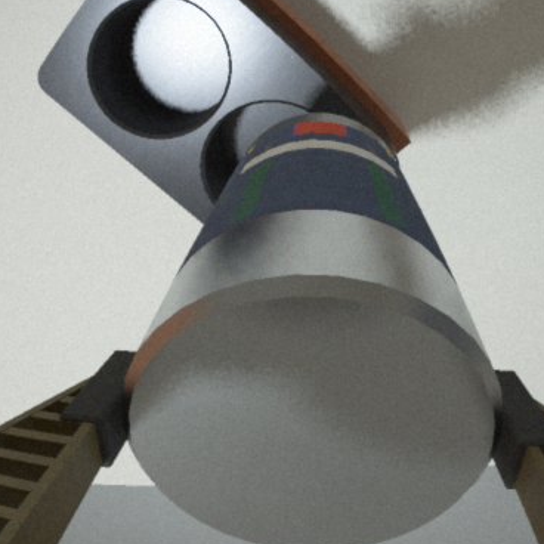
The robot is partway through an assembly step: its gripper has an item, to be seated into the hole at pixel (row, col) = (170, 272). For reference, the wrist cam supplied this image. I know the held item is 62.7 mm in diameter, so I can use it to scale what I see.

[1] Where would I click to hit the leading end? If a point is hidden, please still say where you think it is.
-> (318, 194)
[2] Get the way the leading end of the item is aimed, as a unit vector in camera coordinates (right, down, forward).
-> [0.04, -0.53, 0.84]
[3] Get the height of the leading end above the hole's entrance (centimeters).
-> 6.96 cm
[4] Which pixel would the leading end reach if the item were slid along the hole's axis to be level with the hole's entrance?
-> (321, 138)
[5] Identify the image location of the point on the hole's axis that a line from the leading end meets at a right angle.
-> (254, 235)
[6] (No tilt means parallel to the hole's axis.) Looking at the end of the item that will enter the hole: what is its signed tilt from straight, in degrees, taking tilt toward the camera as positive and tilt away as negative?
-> -5°
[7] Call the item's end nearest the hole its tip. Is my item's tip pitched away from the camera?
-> Yes.
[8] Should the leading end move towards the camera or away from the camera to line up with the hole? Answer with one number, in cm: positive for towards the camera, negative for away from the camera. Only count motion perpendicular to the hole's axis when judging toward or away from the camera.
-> -2.20
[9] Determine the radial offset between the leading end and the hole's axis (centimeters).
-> 3.08 cm
